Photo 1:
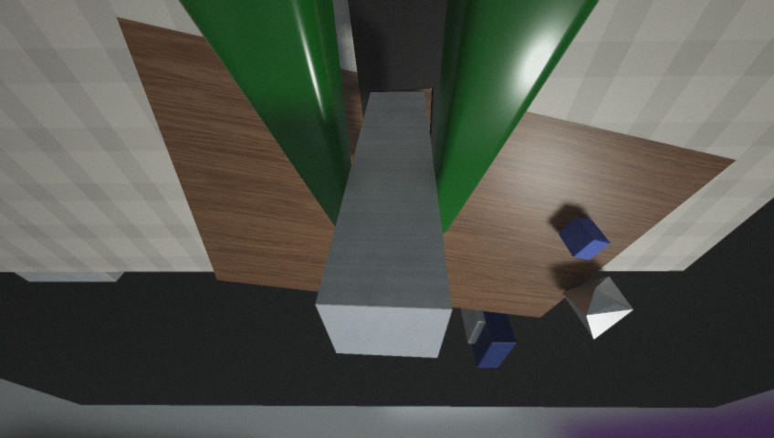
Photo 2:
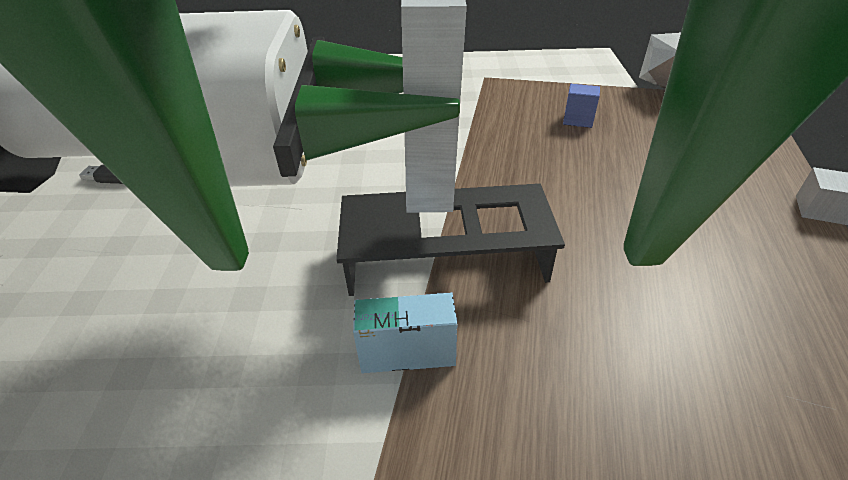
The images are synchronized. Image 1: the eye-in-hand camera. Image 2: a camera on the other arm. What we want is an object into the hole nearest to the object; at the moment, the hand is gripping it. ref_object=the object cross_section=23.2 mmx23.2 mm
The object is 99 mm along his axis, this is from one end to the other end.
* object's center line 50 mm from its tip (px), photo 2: (430, 111)
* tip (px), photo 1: (397, 118)
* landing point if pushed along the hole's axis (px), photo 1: (396, 100)
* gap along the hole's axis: 22.2 mm
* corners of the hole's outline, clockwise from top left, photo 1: (385, 91), (432, 88), (430, 133), (388, 135)
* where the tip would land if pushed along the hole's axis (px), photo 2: (429, 229)
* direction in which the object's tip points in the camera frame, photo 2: [-0.01, 0.70, 0.72]
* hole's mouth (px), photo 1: (409, 113)

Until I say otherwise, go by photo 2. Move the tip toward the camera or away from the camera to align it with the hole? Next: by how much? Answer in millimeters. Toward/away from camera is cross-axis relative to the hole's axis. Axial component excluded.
away, 7.0 mm

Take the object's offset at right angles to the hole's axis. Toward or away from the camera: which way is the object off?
Toward the camera
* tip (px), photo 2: (429, 197)

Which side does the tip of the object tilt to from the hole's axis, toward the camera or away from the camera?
away

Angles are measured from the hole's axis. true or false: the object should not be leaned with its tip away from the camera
true
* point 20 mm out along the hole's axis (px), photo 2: (441, 192)
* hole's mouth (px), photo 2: (441, 220)
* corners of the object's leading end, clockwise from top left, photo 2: (406, 182), (450, 182), (453, 212), (406, 212)
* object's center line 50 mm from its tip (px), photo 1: (393, 184)

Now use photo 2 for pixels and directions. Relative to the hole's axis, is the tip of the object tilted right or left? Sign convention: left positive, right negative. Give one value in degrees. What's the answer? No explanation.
+1.8

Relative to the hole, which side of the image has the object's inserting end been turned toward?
Left

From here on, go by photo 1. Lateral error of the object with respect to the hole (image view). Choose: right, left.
Left

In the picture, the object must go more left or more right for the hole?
More right
